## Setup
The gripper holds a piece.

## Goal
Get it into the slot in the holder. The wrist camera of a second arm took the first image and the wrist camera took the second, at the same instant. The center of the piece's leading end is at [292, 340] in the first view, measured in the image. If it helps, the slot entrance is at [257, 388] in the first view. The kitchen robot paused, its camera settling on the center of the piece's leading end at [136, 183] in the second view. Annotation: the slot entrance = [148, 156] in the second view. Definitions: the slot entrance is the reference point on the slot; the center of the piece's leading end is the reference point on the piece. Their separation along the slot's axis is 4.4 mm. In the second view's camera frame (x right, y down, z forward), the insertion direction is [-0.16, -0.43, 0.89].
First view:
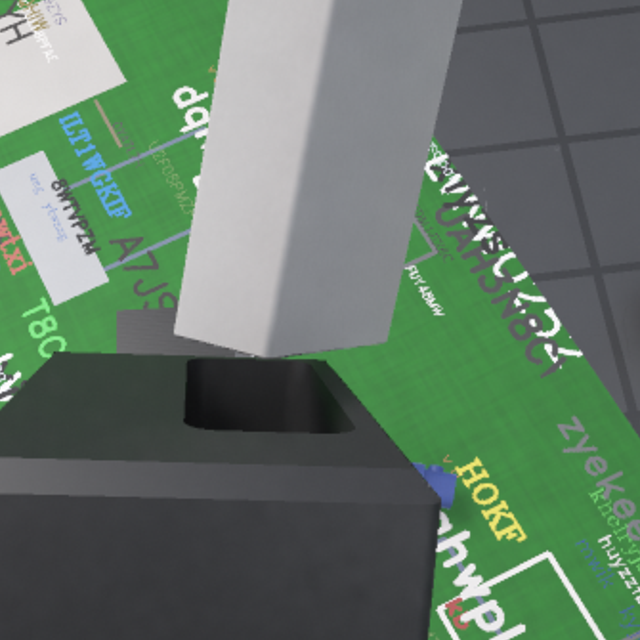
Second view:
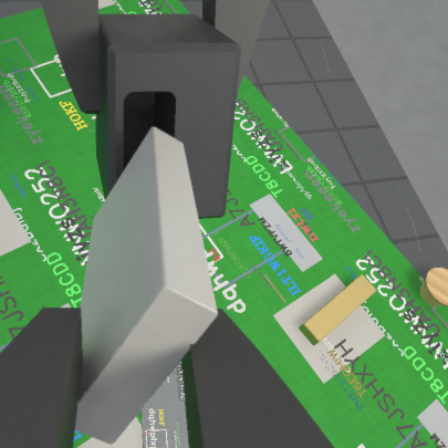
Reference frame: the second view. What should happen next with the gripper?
Swing the piece's rear end 7° to the right and 3° away from the viewer, pivoting on its tip. Twist it 30° anticlockwise, as seen from its rear end. Shift the piece 6.0 mm to the right and 4.9 mm toward the viewer. Then push it straight in.
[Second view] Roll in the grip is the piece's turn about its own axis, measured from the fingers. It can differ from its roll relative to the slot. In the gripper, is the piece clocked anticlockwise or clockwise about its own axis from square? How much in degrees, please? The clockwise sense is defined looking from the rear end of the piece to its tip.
clockwise, 30°
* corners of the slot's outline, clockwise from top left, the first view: [187, 357], [308, 361], [361, 434], [183, 429]
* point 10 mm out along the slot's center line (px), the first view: [262, 293]
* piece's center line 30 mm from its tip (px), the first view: [348, 55]
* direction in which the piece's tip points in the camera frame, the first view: [-0.17, 0.95, 0.25]
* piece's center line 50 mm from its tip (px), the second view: [136, 279]
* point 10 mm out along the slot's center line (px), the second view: [154, 169]
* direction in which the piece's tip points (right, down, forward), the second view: [-0.02, -0.43, 0.90]
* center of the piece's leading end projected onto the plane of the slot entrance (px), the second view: [134, 176]
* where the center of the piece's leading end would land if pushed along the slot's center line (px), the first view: [290, 379]
